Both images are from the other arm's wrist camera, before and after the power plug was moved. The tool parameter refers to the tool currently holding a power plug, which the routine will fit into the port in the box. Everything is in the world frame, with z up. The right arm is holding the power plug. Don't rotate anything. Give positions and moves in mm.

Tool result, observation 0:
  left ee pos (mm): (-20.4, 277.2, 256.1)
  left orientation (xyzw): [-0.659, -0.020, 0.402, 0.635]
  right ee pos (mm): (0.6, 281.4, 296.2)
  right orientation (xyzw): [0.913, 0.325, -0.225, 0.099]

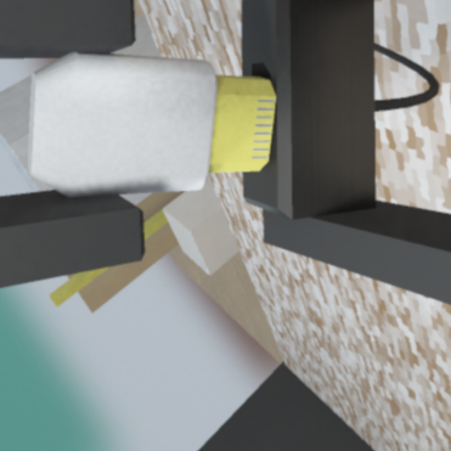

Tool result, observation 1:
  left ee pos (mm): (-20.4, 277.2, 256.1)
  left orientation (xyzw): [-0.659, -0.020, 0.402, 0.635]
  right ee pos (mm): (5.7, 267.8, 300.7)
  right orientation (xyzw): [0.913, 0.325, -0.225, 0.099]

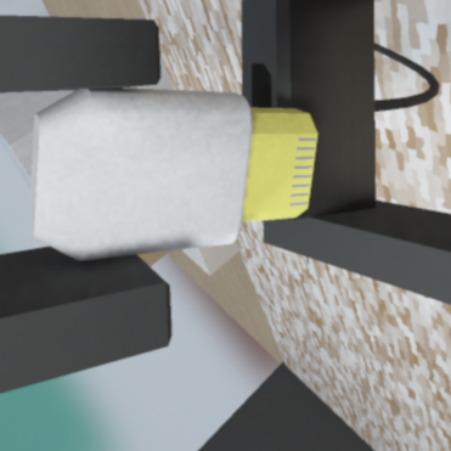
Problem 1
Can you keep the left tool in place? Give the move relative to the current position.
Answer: (0.0, 0.0, 0.0)
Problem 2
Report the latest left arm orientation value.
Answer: [-0.659, -0.020, 0.402, 0.635]
